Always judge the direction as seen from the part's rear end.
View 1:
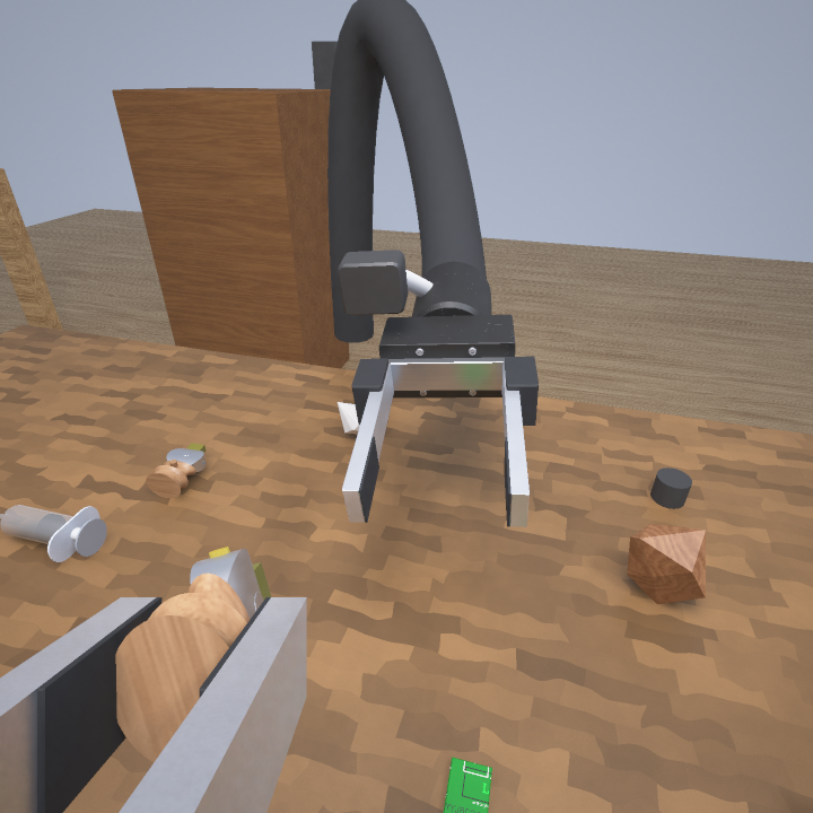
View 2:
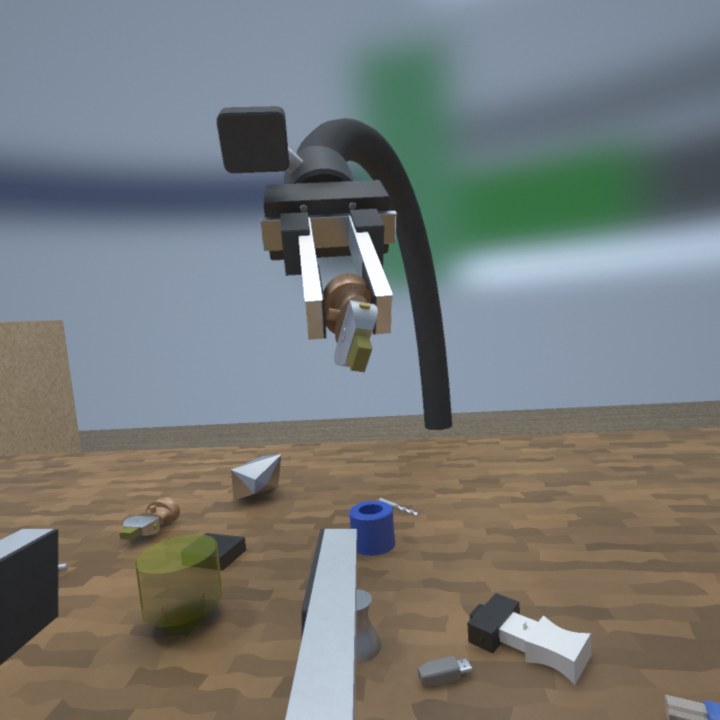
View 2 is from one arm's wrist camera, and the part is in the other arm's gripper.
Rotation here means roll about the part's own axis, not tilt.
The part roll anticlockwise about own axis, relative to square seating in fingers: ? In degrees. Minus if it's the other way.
16

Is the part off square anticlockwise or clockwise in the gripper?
anticlockwise

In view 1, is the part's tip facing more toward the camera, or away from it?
away
